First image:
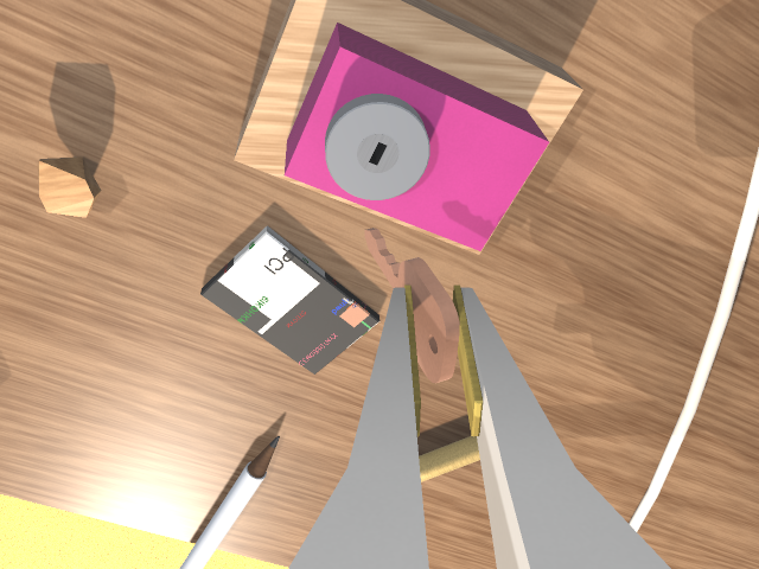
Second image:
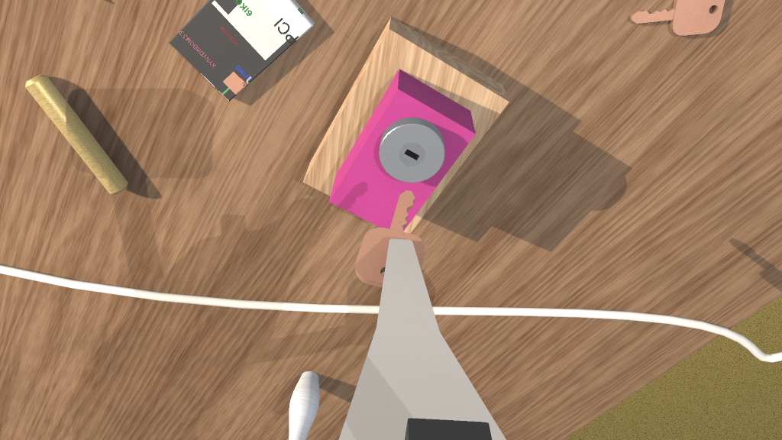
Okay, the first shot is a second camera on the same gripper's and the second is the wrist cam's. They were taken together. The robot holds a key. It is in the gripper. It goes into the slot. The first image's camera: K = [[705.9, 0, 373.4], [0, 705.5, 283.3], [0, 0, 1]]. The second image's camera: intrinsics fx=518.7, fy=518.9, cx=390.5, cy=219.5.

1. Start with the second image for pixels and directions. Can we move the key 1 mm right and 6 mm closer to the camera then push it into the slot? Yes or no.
No. That move goes the wrong way. Tilt the key's rear end 11° right and 18° closer to the camera, pivoting on its leading end. Twist it 25° clockwise, as seen from its rear end. Shift the key 1 mm right and 6 mm farther from the camera. Then push it straight in.
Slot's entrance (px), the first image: (377, 153)
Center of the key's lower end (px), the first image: (368, 231)
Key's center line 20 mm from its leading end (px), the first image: (403, 285)
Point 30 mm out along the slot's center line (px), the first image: (387, 201)
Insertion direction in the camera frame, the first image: [-0.07, -0.55, 0.83]
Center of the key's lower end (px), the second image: (409, 192)
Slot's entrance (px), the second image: (411, 154)
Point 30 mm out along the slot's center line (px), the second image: (411, 188)
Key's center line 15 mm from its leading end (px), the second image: (400, 222)
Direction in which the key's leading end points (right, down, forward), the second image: [0.23, -0.77, 0.59]
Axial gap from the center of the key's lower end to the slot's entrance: 43 mm
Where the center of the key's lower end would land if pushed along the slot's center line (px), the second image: (410, 143)
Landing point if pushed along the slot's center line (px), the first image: (358, 158)
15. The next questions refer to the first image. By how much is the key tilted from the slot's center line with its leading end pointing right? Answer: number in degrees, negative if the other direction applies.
-17
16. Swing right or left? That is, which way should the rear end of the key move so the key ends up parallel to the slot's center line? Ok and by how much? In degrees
17° left
